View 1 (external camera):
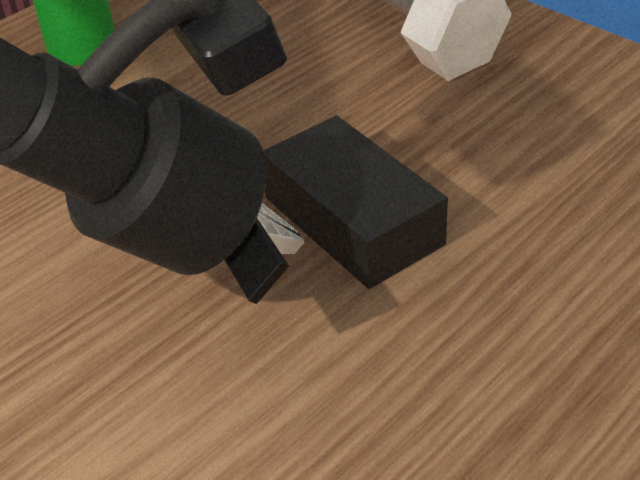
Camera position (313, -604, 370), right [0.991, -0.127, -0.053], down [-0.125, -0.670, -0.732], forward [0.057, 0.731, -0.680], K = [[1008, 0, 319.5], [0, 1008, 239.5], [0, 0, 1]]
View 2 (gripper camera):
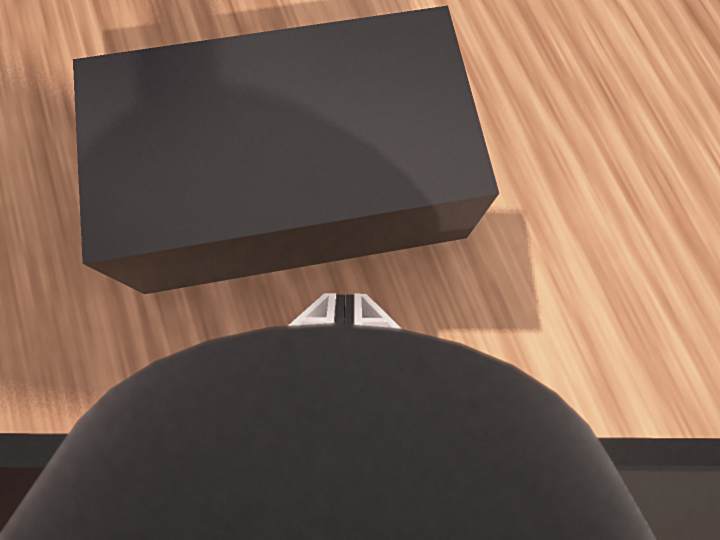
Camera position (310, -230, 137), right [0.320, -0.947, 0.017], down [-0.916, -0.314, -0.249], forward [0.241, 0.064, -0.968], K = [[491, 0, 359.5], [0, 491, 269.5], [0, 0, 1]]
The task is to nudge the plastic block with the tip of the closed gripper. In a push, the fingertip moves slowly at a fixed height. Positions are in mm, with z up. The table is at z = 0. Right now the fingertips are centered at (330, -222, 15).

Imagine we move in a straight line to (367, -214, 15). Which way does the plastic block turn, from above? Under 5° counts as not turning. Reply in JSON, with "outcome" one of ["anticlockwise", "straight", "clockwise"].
{"outcome": "anticlockwise"}

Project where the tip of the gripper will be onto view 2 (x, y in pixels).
(361, 171)
